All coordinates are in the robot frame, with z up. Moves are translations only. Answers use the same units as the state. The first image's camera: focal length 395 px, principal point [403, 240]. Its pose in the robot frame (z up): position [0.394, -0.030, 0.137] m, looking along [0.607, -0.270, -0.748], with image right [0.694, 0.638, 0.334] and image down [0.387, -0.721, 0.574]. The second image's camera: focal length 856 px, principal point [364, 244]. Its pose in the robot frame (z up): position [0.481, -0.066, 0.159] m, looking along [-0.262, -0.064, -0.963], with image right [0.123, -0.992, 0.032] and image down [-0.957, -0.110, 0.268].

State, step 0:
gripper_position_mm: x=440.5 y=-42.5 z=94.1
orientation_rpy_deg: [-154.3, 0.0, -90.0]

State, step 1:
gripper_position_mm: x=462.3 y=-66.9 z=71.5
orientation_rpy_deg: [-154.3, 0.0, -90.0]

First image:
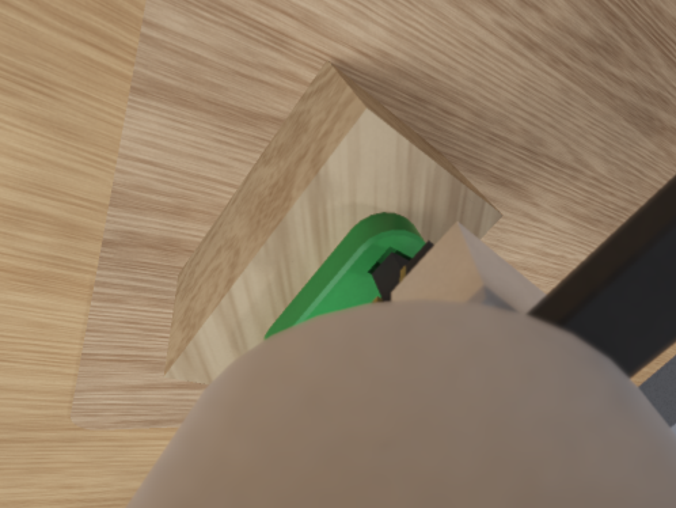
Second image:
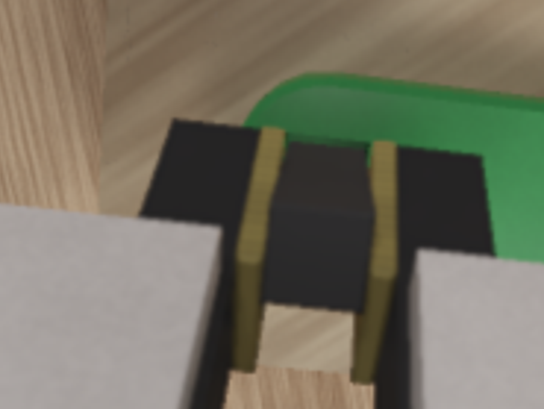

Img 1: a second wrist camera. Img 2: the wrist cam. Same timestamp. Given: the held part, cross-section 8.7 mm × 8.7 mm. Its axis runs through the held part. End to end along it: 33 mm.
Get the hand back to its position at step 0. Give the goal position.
x=440.5 y=-42.5 z=94.1
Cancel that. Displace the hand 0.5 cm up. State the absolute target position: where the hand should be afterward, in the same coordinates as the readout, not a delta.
x=462.3 y=-66.9 z=76.5
